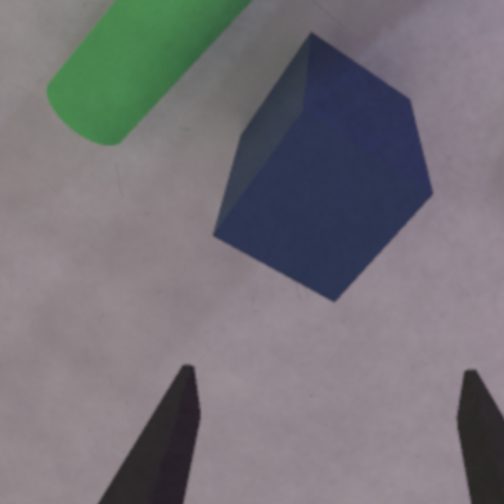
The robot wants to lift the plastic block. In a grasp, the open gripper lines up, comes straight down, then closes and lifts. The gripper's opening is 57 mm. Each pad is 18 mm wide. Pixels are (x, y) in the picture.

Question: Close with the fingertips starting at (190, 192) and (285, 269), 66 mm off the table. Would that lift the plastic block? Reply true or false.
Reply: false
